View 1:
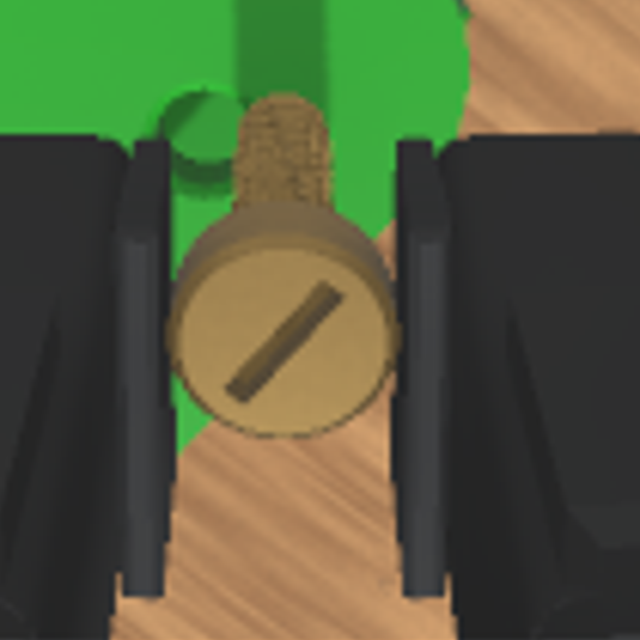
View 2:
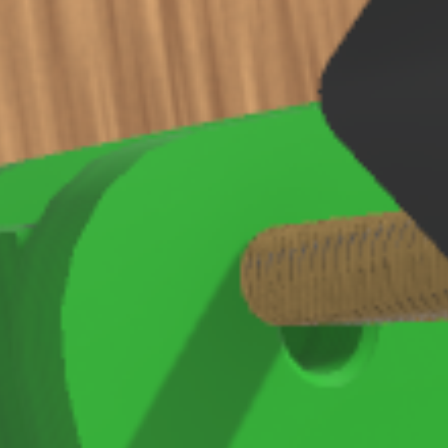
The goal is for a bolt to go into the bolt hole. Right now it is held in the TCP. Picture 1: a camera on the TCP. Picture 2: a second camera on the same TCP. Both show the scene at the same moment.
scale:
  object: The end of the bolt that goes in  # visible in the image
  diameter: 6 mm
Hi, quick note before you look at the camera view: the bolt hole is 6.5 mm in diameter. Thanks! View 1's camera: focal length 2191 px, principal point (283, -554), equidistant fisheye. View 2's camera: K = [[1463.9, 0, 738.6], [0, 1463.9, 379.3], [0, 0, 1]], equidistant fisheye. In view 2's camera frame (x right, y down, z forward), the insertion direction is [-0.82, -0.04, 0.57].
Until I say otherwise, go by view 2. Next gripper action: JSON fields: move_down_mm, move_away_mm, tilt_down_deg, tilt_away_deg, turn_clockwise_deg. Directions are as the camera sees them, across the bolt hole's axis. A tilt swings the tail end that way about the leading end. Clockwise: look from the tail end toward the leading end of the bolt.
{"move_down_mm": 2.7, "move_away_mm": 4.3, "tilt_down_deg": 2, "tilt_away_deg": -2, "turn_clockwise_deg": 0}
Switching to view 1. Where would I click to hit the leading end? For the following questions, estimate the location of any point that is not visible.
(283, 135)
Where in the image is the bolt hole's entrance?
(204, 140)
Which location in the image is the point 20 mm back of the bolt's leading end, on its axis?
(283, 245)
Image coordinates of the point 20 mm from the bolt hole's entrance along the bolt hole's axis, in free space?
(192, 235)
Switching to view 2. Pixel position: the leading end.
(277, 276)
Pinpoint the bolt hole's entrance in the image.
(330, 321)
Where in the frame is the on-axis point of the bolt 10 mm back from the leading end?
(393, 267)
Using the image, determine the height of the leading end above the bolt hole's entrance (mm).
0.3
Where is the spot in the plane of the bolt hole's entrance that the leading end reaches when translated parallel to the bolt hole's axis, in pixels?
(274, 276)
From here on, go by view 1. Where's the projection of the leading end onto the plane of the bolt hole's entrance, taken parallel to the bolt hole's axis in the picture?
(283, 134)
